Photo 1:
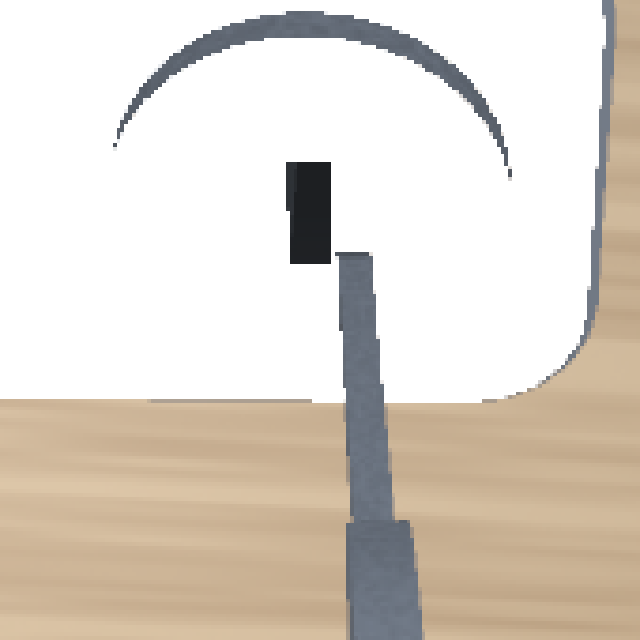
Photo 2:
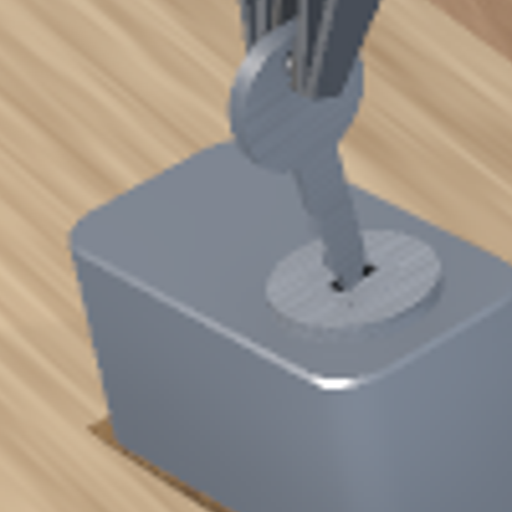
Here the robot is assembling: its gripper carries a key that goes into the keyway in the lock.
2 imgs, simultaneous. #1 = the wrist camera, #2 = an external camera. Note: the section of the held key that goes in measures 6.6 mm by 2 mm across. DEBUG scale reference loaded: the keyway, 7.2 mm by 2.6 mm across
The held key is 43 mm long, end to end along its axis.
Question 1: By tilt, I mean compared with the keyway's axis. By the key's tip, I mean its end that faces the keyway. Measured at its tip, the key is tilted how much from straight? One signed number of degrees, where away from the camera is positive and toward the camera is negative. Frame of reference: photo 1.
-7°
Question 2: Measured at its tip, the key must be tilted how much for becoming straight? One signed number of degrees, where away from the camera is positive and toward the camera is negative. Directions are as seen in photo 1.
+7°
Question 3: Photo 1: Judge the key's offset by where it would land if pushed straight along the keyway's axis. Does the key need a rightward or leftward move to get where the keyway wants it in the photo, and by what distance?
Leftward, 2.7 mm
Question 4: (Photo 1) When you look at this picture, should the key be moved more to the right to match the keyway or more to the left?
left
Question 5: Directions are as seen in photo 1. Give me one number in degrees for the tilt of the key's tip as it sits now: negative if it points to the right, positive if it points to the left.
+5°
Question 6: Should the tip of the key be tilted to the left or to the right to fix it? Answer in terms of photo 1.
The tip should be tilted to the right.
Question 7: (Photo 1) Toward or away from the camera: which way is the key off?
Away from the camera
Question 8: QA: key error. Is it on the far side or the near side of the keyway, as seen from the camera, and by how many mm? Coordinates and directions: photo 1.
Far side, 2.5 mm
